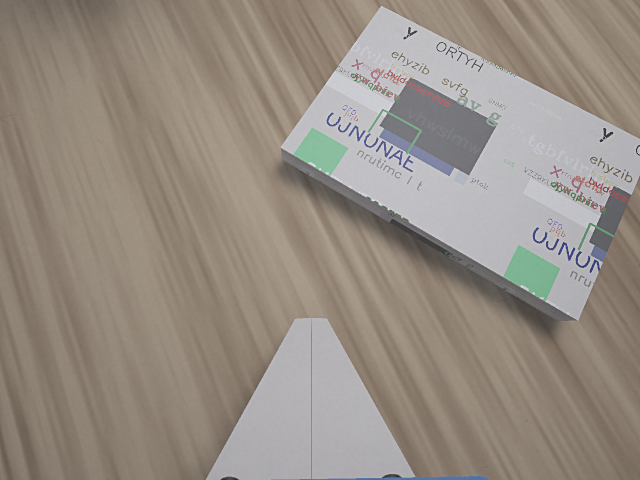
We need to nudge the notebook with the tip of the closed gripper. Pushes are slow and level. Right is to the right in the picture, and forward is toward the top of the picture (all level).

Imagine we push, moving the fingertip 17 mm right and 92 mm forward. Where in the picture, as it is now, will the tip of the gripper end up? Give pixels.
(347, 124)

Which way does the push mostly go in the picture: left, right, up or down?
up

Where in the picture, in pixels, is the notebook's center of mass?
(463, 152)

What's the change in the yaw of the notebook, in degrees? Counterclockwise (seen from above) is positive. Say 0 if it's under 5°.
-20
